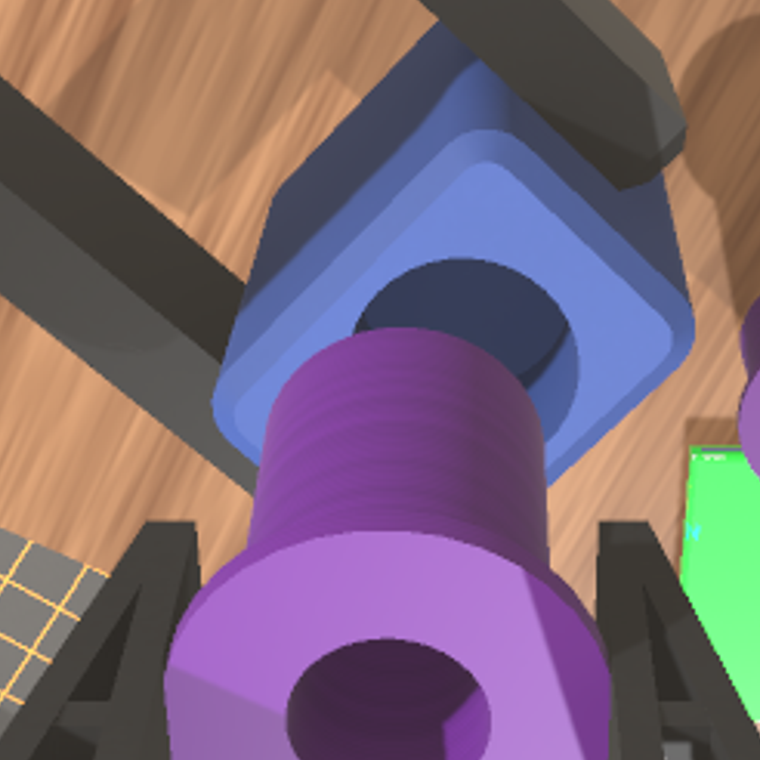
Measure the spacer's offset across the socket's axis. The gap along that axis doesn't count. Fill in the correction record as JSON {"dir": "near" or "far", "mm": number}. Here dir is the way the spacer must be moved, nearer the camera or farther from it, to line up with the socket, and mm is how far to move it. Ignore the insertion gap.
{"dir": "far", "mm": 7.0}

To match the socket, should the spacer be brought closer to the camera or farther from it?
Farther

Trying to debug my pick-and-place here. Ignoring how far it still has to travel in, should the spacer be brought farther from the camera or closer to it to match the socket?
Farther

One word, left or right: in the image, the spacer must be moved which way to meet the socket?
right

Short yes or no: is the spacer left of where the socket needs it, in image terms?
Yes

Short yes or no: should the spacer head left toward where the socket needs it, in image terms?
No

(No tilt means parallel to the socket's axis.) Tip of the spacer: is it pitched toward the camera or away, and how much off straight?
Toward, 6.2°

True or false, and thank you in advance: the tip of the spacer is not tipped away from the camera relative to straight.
True
